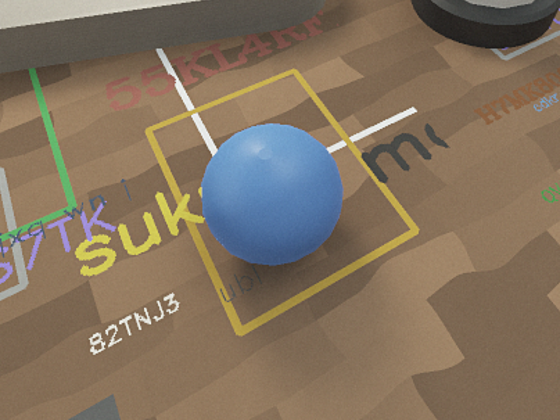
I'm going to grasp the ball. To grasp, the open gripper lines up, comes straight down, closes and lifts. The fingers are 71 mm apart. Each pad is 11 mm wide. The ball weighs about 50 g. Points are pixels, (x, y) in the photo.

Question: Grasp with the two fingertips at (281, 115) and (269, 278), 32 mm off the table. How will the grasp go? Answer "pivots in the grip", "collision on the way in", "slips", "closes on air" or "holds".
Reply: holds
